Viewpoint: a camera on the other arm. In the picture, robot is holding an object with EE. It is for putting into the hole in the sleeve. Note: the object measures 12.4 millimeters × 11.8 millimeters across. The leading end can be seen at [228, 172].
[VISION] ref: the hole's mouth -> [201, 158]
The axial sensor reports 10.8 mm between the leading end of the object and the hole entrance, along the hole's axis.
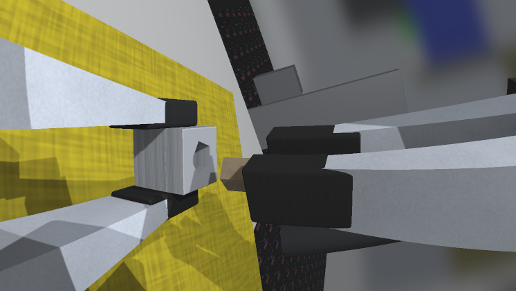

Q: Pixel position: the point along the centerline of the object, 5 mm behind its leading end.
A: [240, 172]
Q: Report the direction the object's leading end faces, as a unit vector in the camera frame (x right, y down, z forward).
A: [-0.90, 0.04, 0.43]
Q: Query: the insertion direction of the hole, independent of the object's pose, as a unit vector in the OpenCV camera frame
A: [-0.90, 0.00, 0.43]
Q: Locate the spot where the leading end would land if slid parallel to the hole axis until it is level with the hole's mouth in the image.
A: [202, 169]
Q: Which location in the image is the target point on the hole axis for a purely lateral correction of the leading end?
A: [227, 160]
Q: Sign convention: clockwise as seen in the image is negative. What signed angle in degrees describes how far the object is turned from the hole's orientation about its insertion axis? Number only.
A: 10
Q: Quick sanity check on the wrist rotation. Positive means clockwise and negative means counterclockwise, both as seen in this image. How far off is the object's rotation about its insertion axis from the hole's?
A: -10°
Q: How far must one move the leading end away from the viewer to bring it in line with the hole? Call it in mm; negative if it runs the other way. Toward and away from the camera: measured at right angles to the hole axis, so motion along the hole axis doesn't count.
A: -0.9
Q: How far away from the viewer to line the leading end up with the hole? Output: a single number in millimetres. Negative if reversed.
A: -0.9
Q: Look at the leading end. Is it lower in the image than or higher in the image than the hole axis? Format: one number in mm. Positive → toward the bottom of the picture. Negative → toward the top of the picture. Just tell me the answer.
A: 4.2
